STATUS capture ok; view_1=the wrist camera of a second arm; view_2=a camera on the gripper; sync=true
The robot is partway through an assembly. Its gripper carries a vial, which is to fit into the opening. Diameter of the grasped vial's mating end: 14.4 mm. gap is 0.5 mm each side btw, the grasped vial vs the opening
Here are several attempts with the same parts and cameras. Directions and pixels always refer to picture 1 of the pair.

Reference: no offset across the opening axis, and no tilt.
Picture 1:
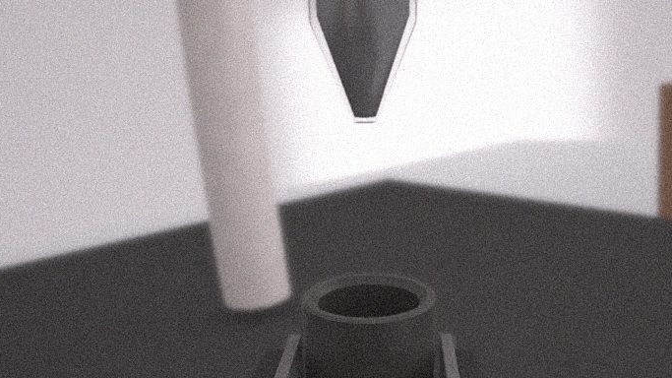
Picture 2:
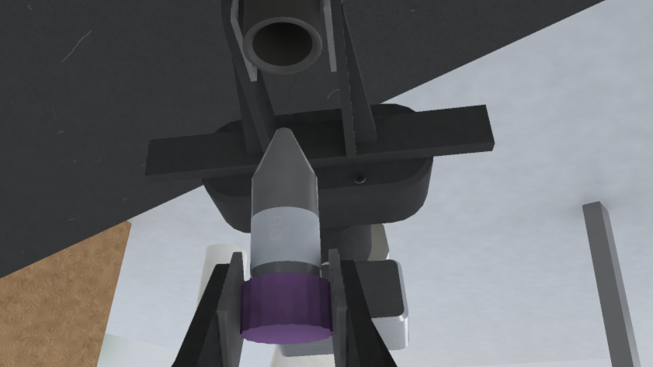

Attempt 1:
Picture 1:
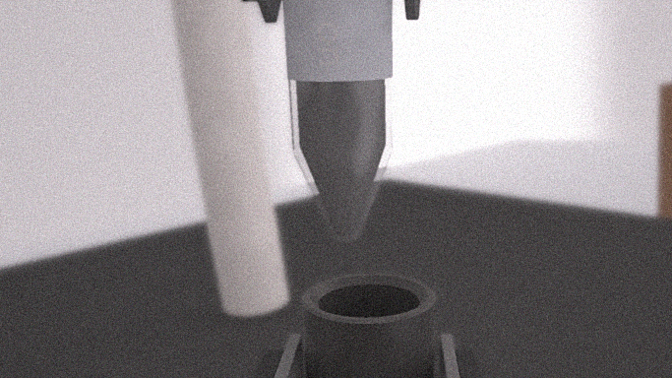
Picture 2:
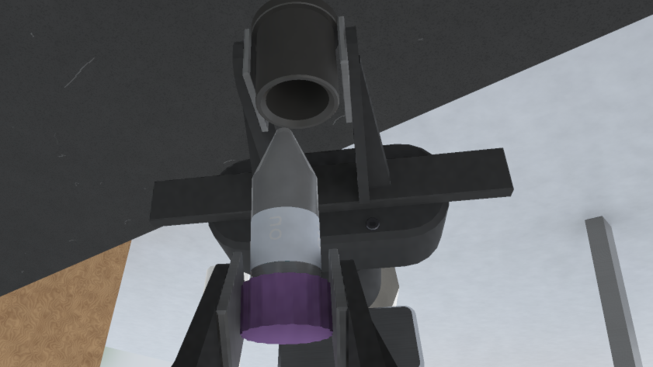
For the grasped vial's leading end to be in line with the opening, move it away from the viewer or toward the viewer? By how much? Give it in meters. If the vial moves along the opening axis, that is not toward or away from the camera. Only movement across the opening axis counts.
Toward, 0.0015 m
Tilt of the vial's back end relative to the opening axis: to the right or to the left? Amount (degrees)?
Left, 0.2°
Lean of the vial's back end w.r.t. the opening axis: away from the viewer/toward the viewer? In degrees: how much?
Toward, 1.2°
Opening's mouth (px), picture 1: [368, 294]
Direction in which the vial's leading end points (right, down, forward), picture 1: [0.02, 0.94, 0.34]
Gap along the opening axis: 0.0086 m
